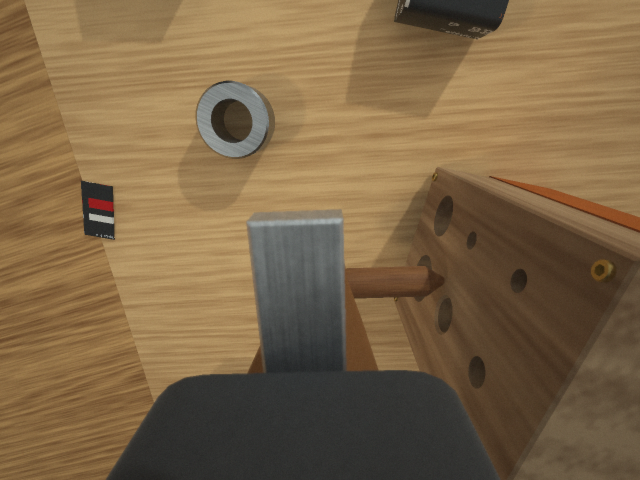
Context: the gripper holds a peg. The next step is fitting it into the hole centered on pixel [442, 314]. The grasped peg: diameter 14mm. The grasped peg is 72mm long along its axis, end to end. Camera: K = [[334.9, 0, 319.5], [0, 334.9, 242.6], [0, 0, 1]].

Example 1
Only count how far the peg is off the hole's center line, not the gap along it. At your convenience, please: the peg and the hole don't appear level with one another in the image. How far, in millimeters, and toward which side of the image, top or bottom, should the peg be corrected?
Toward the bottom, 15.2 mm

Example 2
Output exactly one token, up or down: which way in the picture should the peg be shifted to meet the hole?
down

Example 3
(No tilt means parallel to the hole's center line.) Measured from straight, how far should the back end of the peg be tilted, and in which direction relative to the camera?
6°, toward the camera

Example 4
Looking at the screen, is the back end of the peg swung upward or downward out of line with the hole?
downward

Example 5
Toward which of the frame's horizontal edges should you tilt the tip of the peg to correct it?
Toward the bottom edge

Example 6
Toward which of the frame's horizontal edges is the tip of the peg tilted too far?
Toward the top edge
